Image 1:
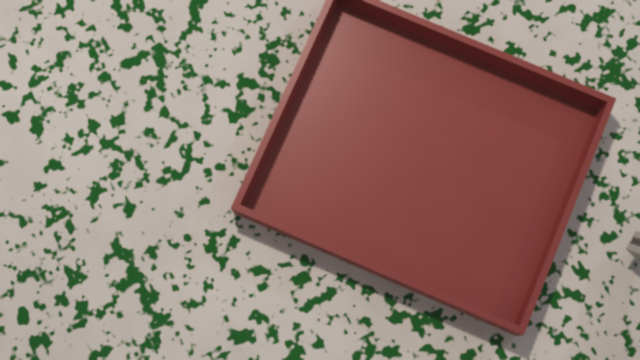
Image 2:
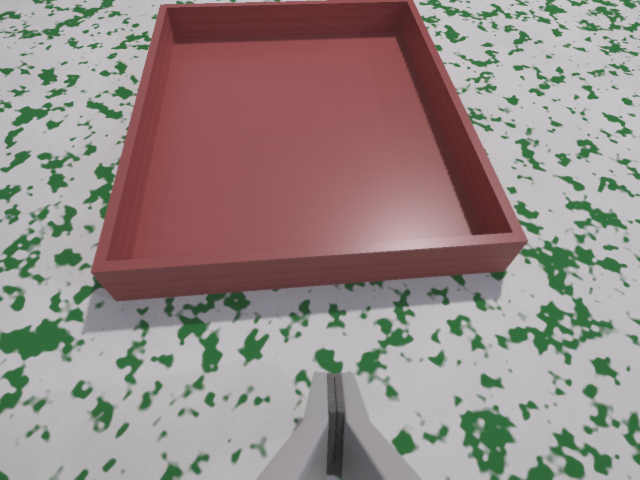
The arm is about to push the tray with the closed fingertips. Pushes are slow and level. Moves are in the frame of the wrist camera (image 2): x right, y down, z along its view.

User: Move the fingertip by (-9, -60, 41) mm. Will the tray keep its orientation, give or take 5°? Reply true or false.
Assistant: true

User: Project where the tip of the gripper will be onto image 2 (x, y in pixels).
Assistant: (306, 210)
